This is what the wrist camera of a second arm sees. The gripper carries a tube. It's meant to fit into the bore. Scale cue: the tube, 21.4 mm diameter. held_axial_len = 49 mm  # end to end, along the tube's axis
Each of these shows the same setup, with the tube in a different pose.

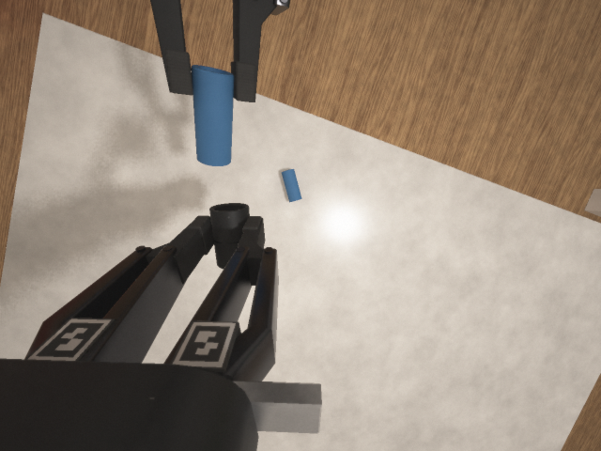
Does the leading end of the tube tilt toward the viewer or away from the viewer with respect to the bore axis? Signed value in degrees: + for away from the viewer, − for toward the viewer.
+23

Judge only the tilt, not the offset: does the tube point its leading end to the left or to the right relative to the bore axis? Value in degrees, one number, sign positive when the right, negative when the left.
-6

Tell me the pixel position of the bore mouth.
(229, 206)

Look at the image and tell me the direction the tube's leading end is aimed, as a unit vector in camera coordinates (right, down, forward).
[-0.21, 0.76, 0.61]

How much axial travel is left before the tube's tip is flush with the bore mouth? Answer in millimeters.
33 mm

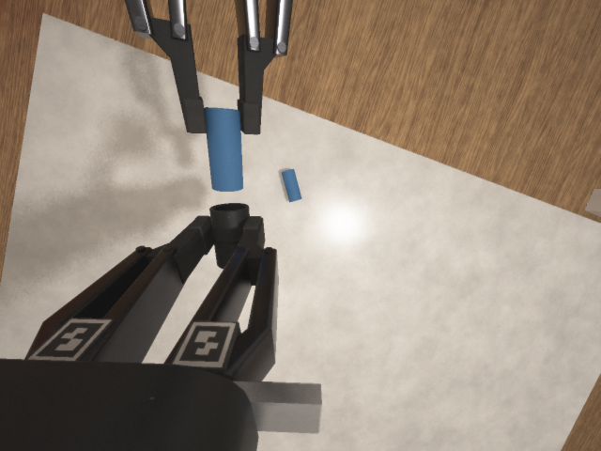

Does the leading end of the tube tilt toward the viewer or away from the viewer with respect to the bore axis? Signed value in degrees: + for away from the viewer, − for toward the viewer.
+7

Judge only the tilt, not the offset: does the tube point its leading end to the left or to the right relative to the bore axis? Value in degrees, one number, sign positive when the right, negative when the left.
-2

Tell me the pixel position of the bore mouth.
(229, 206)

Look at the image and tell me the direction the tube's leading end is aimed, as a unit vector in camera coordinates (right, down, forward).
[-0.06, 0.90, 0.43]

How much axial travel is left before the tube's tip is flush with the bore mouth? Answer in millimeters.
13 mm

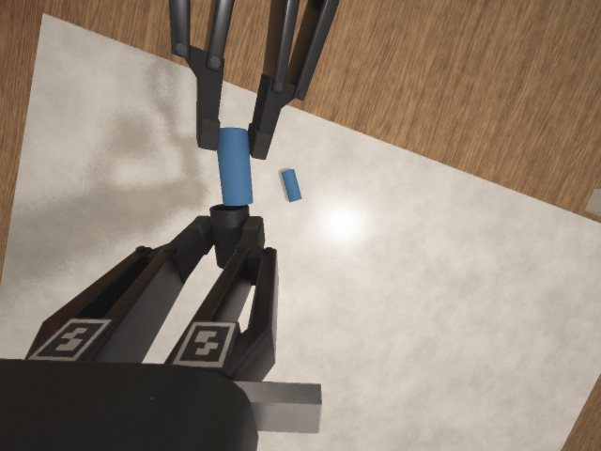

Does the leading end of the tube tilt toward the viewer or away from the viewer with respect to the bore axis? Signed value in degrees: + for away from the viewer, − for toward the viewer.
-3

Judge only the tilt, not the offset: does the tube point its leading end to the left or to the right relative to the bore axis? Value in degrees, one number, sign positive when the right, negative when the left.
0

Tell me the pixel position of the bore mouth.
(229, 206)

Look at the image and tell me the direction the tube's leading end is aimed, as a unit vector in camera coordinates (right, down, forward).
[0.02, 0.96, 0.27]

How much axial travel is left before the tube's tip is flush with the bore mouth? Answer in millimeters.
2 mm

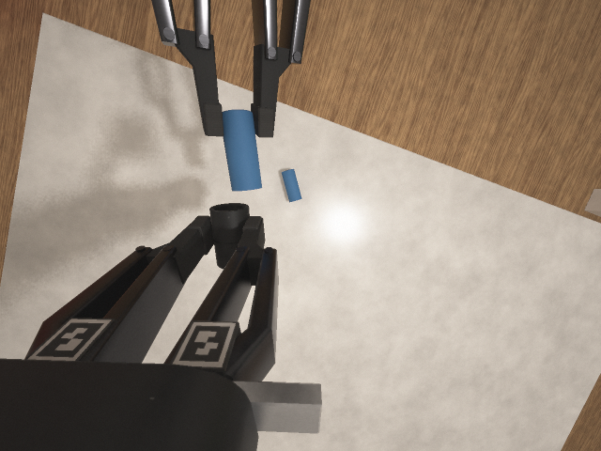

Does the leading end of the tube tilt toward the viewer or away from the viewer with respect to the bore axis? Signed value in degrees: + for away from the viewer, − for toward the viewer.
-4

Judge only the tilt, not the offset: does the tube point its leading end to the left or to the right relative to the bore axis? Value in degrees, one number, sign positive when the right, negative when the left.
+4

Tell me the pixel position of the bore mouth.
(229, 206)

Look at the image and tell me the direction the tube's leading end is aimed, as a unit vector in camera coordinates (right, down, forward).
[0.09, 0.96, 0.28]

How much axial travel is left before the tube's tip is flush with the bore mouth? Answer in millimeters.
12 mm

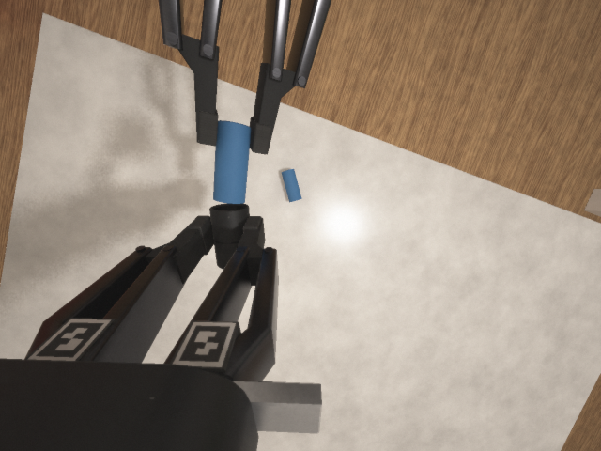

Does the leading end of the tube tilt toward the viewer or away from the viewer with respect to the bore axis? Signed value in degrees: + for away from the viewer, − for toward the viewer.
0

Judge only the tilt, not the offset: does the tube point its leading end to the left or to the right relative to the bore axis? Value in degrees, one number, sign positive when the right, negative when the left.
-9

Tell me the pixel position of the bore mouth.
(229, 206)

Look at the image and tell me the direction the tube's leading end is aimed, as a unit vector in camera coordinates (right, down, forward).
[-0.15, 0.95, 0.27]

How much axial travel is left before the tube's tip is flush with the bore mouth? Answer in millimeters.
5 mm

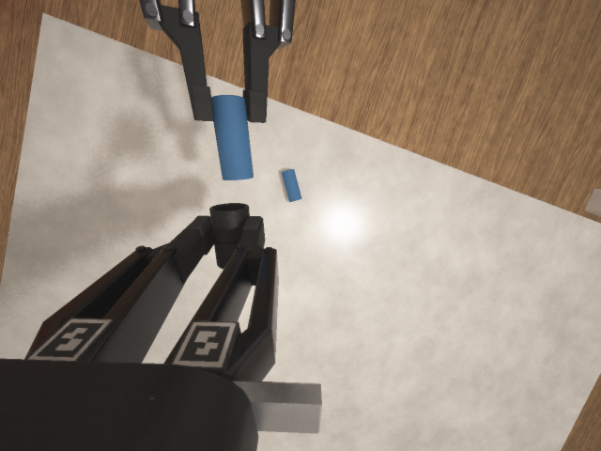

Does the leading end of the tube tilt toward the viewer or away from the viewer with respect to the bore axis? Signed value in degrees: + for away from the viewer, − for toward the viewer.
0

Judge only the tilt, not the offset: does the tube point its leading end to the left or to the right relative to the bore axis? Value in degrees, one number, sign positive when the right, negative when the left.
+3

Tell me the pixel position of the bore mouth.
(229, 206)

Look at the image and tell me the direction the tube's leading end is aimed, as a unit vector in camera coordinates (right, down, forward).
[0.05, 0.94, 0.34]

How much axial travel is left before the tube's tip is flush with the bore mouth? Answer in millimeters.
20 mm

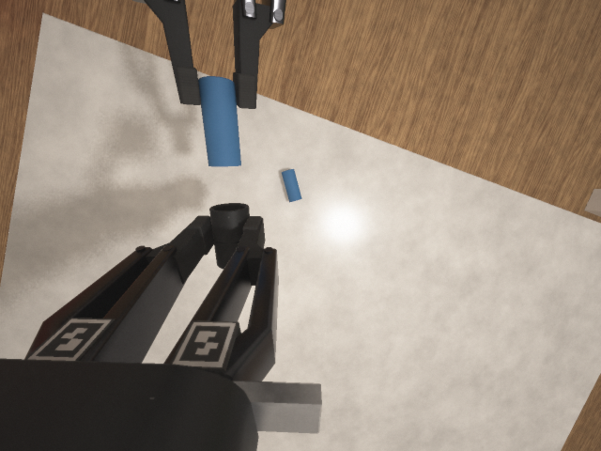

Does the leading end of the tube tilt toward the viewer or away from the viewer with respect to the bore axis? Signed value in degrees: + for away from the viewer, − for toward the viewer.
0

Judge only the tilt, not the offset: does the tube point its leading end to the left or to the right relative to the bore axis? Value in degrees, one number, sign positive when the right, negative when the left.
0

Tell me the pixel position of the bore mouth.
(229, 206)

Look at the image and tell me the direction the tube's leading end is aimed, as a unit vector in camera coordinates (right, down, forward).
[0.00, 0.95, 0.32]

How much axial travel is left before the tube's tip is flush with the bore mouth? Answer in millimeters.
28 mm

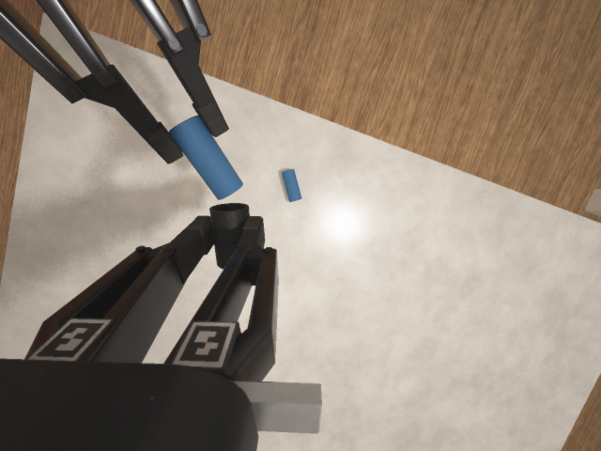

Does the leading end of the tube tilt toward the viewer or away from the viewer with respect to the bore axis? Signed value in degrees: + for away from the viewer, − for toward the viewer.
+4

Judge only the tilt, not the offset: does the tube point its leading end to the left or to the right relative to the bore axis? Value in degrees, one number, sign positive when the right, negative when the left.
+29

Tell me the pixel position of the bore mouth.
(229, 206)

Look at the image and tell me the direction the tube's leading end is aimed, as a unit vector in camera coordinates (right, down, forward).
[0.45, 0.76, 0.47]

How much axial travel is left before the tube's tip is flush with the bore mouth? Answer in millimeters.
11 mm
